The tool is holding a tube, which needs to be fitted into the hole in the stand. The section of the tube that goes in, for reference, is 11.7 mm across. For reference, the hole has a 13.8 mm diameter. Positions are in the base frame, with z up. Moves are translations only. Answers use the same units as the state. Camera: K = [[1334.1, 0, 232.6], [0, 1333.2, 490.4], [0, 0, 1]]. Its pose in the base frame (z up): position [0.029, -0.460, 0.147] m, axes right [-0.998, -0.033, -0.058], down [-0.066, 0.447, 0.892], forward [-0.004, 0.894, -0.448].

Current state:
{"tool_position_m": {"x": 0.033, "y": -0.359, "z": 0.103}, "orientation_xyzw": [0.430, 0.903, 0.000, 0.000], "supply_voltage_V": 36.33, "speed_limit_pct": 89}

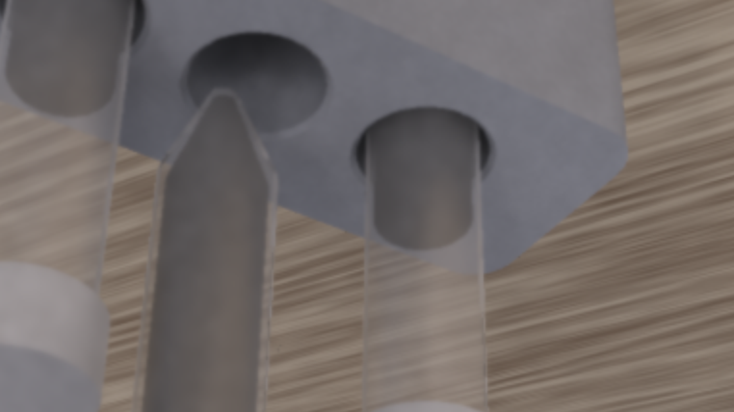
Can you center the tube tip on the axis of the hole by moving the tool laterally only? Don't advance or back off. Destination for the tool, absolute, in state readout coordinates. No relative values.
{"x": 0.030, "y": -0.360, "z": 0.103}

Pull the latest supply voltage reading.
36.33 V

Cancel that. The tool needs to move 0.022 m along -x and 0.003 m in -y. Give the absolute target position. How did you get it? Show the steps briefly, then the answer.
Now at {"x": 0.033, "y": -0.359, "z": 0.103}
Move by {"x": -0.022, "y": -0.003, "z": 0.000}
x: 0.033 - 0.022 = 0.011
y: -0.359 - 0.003 = -0.362
z: 0.103 + 0.000 = 0.103
Final answer: {"x": 0.011, "y": -0.362, "z": 0.103}
